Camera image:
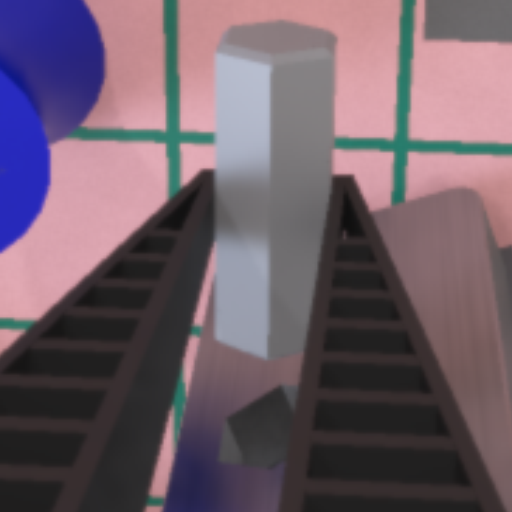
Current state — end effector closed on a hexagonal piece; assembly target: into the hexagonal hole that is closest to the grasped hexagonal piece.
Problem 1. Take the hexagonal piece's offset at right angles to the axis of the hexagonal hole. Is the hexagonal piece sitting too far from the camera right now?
Yes

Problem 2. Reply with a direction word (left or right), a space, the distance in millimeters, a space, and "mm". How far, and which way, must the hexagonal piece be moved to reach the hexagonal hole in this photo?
left 4.8 mm

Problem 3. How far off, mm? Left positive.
-4.8 mm

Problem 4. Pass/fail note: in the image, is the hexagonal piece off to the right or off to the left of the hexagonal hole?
Off to the right

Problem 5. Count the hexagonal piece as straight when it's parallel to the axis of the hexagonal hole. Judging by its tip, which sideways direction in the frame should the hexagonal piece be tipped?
Right

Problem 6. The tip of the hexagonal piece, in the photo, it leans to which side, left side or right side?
left

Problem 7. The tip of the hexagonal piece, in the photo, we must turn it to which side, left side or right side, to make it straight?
right
